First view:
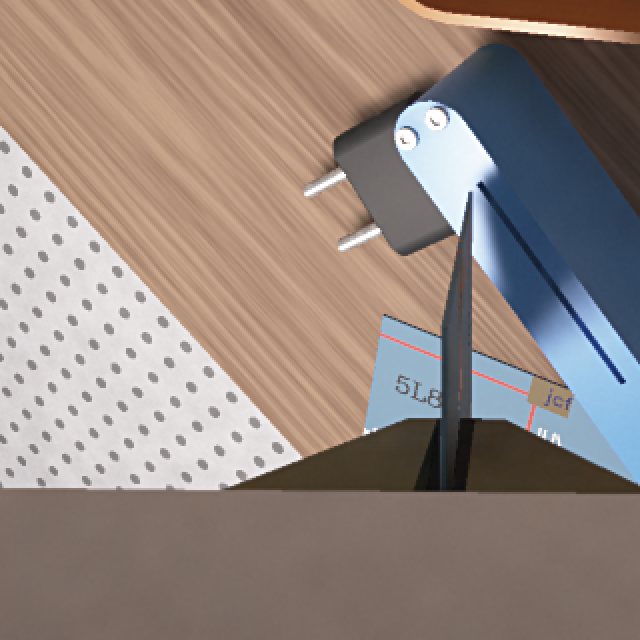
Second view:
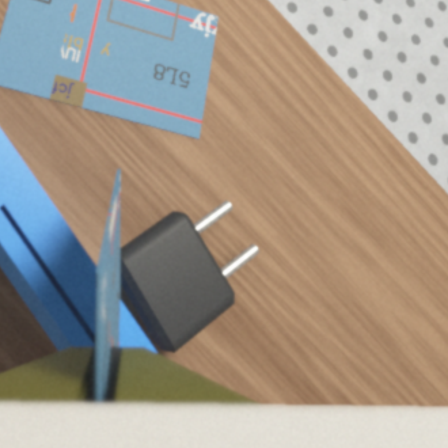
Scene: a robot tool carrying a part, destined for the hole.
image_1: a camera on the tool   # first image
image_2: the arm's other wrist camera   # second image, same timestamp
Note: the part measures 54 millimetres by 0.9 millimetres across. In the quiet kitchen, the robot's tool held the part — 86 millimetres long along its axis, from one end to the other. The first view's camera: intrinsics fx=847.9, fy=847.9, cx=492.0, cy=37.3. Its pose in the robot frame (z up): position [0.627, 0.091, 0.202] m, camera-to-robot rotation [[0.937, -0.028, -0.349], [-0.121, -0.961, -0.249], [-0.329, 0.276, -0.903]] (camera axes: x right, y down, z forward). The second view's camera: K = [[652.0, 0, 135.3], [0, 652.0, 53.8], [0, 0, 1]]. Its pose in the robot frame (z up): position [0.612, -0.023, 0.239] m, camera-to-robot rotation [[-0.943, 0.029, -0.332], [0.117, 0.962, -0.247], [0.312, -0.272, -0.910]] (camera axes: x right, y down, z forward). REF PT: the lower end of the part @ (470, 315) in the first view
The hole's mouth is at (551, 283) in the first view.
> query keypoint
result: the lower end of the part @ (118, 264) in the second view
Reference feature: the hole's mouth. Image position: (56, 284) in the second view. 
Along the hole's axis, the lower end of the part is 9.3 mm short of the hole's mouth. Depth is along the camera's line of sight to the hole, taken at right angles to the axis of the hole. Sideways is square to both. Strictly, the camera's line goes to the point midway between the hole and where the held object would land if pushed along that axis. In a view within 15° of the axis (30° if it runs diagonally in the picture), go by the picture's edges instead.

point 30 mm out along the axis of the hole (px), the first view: (508, 369)
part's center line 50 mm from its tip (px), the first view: (458, 420)
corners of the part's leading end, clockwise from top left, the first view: (468, 197), (472, 197), (471, 433), (467, 433)
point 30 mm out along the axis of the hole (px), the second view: (81, 291)
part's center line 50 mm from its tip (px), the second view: (109, 344)
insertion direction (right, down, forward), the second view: [-0.31, 0.27, 0.91]
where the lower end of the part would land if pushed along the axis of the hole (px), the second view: (109, 264)
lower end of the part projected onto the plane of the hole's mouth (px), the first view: (484, 292)

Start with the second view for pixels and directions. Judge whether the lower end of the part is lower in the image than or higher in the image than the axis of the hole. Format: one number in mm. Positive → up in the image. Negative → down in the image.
5.5

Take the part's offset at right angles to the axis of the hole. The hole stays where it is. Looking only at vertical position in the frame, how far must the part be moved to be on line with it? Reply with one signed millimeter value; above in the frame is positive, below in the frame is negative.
-5.5 mm

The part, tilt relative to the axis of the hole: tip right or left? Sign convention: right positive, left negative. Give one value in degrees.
18

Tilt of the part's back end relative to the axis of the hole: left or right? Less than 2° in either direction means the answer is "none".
left

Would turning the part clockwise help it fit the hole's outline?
No.

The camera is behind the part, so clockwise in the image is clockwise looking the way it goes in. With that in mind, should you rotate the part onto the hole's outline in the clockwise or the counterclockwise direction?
Rotate it in the counterclockwise direction.

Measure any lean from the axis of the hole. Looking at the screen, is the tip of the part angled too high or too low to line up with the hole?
Too high

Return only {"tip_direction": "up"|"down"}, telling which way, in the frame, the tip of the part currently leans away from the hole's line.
{"tip_direction": "up"}

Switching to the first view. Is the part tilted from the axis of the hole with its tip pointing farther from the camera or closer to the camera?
farther

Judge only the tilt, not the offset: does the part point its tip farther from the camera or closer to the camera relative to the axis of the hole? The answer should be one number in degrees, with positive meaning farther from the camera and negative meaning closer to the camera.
23
